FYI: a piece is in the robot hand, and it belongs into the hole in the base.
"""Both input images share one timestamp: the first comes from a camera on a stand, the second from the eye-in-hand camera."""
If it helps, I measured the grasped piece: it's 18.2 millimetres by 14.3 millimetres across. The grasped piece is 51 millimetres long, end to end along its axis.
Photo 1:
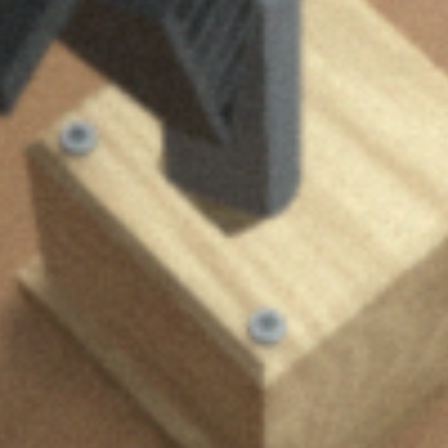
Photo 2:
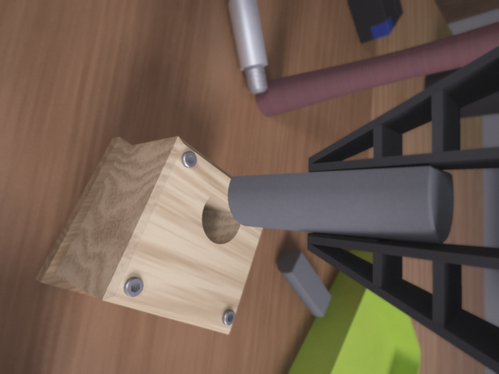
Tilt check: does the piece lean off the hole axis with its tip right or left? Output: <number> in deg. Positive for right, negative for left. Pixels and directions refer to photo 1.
0.0
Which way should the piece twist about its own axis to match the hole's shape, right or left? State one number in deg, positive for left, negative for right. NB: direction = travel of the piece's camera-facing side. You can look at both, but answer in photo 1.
24.9
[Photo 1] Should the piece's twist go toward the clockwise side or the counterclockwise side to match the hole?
clockwise
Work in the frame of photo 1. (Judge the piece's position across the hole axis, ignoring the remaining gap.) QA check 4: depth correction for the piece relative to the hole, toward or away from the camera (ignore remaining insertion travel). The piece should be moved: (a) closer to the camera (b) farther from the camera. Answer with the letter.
b
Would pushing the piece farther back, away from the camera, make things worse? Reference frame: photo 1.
No
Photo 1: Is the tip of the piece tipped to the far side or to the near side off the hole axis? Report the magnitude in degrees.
0.0°
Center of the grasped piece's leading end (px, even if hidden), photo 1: (234, 172)
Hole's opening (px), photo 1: (218, 179)
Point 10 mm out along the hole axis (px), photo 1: (216, 142)
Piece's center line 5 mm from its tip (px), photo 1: (233, 152)
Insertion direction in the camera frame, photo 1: [-0.09, 0.61, 0.79]
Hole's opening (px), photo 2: (222, 217)
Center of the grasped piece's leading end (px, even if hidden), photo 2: (248, 195)
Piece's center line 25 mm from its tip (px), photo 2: (323, 195)
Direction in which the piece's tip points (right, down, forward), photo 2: [-0.74, 0.02, 0.68]
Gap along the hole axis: 17.9 mm
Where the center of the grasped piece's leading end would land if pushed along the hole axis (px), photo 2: (209, 195)
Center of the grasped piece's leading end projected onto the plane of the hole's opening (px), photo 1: (237, 238)
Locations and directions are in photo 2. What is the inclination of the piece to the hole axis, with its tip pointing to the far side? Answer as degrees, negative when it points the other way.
0.0
